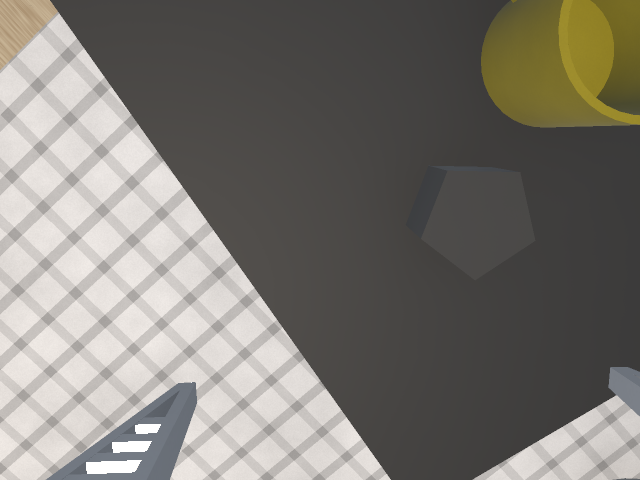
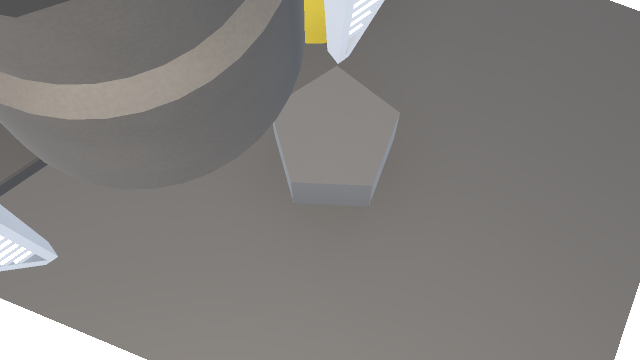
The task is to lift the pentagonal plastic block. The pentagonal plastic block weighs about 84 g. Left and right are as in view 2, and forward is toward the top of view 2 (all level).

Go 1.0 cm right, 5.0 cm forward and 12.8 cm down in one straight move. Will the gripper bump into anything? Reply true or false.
false
